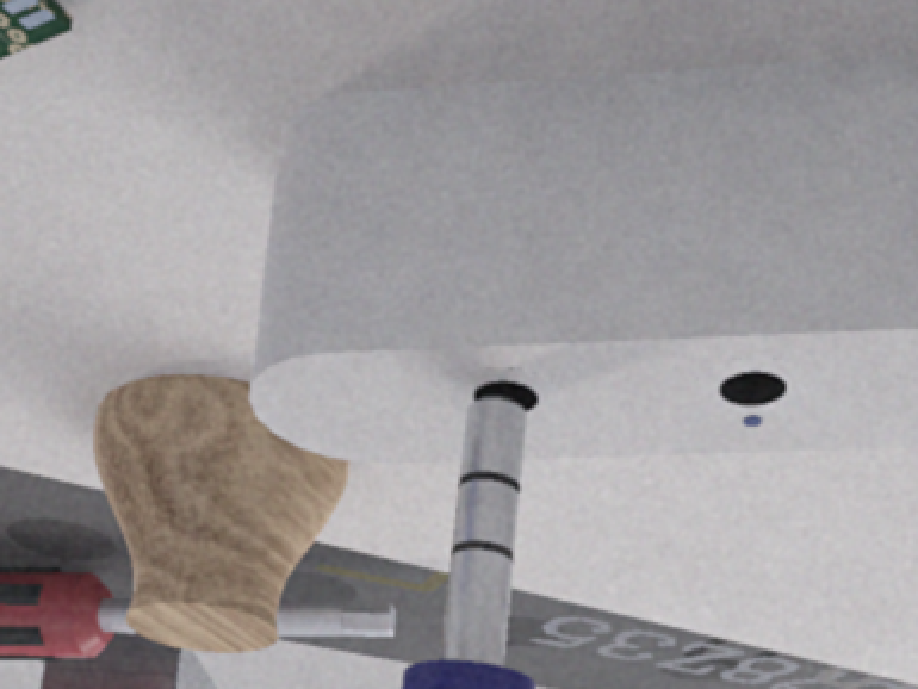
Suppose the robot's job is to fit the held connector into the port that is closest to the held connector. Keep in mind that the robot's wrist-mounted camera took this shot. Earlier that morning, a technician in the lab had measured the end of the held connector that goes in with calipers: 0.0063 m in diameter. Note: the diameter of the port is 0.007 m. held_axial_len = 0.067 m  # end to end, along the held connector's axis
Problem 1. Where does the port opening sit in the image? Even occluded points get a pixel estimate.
(506, 397)

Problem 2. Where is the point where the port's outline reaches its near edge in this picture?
(507, 380)

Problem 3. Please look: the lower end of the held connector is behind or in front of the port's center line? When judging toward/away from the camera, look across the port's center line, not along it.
in front

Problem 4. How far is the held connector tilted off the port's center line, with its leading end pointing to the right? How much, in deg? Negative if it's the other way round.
2.4

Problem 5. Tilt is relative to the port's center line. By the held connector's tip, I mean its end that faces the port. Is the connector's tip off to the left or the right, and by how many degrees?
The right, 2.4°

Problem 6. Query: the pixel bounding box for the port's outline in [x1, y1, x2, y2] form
[472, 380, 539, 414]

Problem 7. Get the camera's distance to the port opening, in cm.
14.0 cm

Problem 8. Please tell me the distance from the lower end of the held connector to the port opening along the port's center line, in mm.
1.6 mm

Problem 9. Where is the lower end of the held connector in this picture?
(497, 406)

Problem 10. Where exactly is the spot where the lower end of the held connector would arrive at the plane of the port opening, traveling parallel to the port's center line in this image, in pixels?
(498, 392)

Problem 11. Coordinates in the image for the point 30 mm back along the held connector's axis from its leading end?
(469, 680)
